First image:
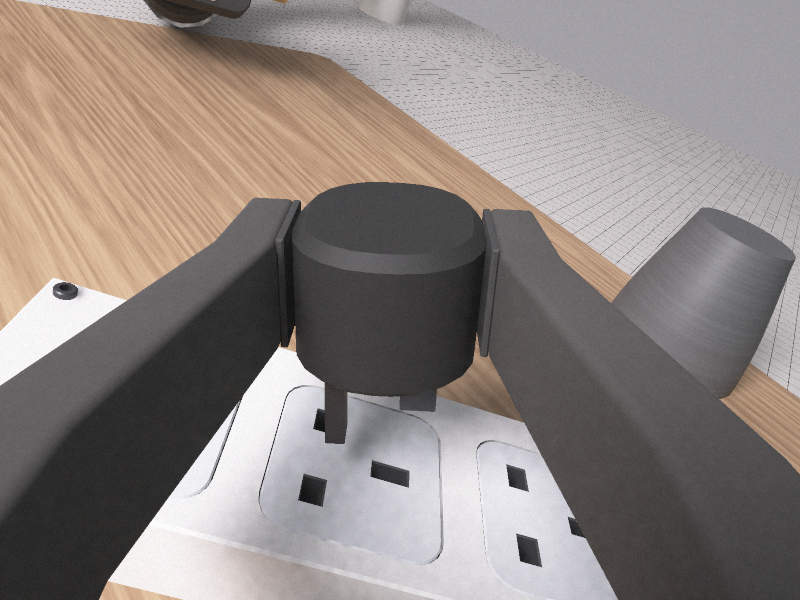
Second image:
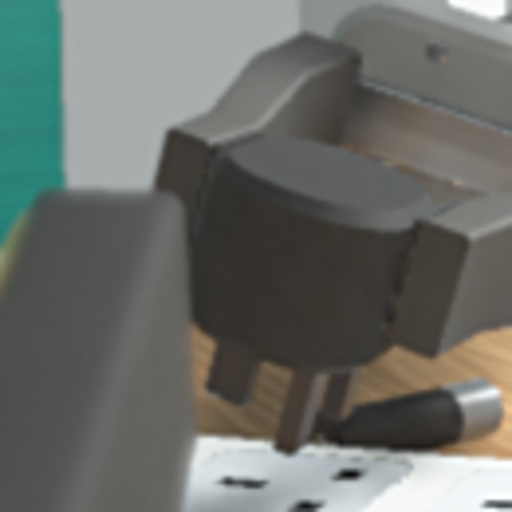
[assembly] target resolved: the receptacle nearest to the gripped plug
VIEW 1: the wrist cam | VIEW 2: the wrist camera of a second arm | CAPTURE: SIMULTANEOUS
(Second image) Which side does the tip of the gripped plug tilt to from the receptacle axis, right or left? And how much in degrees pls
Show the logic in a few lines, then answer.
Tip at [264, 413]
30 mm back along its center line: [306, 258]
If it were straight, that would be at [260, 247]
The difference has a component of 45.6 px right
At about 5.72 px/mm, that's 45.6 / 5.72 = 8.0 mm
Its back end leans asin(8.0 / 30) = 15° that way, so its tip points left
Answer: left, 15°

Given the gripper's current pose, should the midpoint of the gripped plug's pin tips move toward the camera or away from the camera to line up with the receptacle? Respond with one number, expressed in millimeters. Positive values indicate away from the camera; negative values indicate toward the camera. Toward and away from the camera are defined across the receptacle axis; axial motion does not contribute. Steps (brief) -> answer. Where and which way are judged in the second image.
The second image: tip at [264, 413], receptacle at [279, 486]
The first image: tip at [383, 405], receptacle at [359, 464]
Let g be the gap along the axis, d the offset away from the second image's camera, and s the offset to the right in the second image
s ≈ -2.3 mm
In the second image it looks 13.1 mm out along the axis: 0.96 g + 0.28 d = 13.1
In the first image it looks 14.0 mm out along the axis: 0.73 g - 0.55 d - 0.4 s = 14.0
Solving: g = 14.8 mm, d = -4.1 mm
Answer: +4.1

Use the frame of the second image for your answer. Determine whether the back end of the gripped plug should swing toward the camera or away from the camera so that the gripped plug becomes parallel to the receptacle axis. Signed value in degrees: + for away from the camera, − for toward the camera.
+9
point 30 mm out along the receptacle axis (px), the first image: [404, 365]
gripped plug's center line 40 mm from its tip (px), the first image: [389, 242]
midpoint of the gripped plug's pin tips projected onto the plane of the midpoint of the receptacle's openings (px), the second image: [266, 492]
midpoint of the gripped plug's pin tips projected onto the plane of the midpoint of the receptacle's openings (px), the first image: [363, 451]
